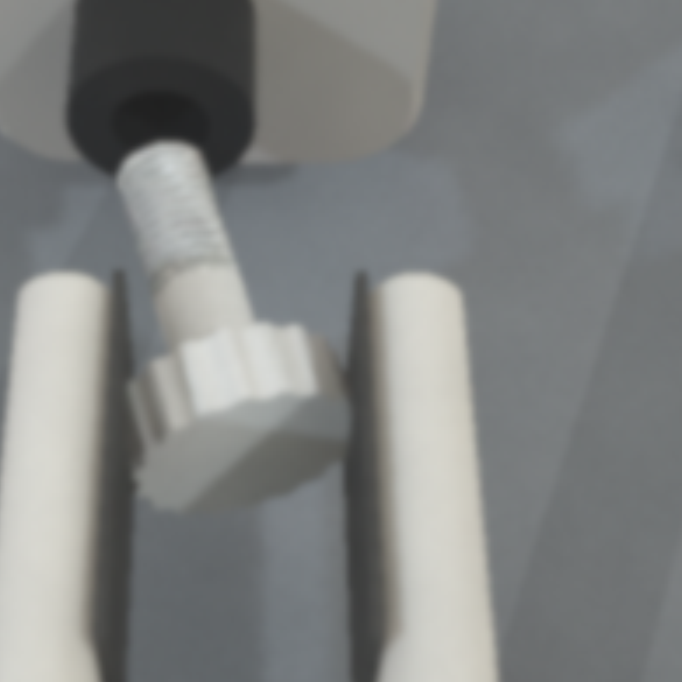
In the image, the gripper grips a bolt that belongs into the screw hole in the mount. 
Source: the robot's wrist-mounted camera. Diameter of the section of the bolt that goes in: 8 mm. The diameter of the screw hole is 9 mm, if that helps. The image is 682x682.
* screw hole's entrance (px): (160, 125)
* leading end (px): (159, 170)
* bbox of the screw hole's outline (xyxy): [111, 90, 210, 158]
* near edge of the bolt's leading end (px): (161, 143)
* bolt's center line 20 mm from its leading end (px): (216, 351)
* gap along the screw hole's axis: 3.0 mm
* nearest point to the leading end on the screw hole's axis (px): (159, 149)
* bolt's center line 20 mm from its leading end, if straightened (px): (152, 351)
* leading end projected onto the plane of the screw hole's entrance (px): (161, 146)
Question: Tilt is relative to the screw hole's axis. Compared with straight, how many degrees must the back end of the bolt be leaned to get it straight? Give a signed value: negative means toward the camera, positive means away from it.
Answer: -2°
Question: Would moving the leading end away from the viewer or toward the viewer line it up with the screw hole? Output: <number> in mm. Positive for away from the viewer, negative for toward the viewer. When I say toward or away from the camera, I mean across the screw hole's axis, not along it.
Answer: -2.8
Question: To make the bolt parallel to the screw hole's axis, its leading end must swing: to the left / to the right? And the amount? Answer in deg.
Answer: 16 degrees right
